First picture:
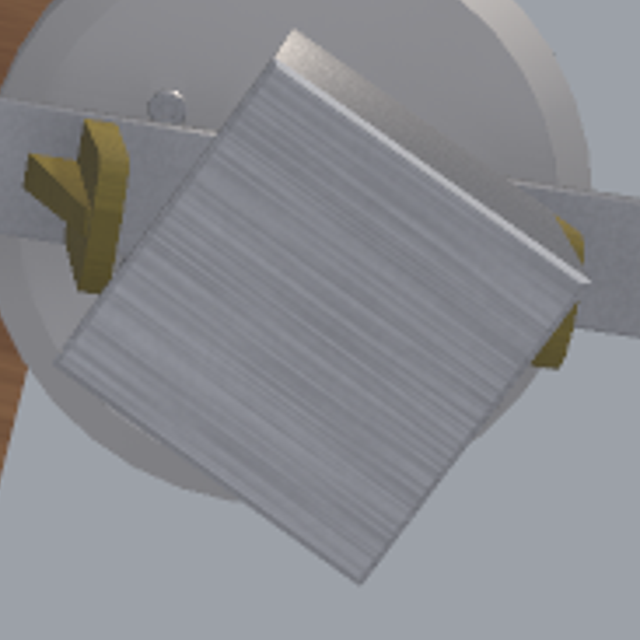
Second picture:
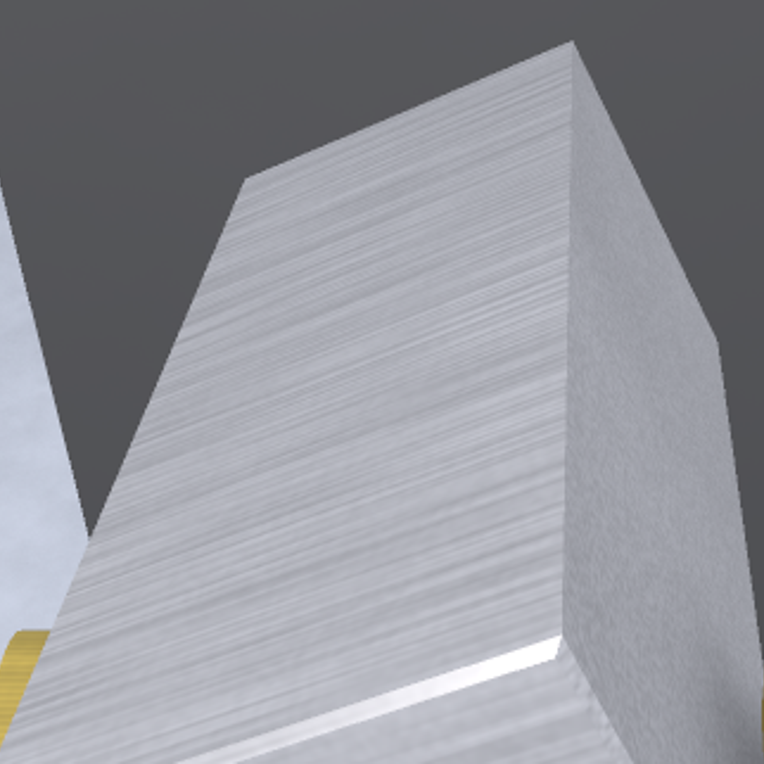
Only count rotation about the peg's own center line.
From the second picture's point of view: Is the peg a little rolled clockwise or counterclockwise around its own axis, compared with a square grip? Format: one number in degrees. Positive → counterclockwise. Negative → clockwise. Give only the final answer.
26
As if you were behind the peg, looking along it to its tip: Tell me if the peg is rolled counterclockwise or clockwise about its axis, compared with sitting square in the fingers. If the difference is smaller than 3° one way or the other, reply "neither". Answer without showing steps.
counterclockwise
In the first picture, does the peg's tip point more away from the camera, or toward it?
toward
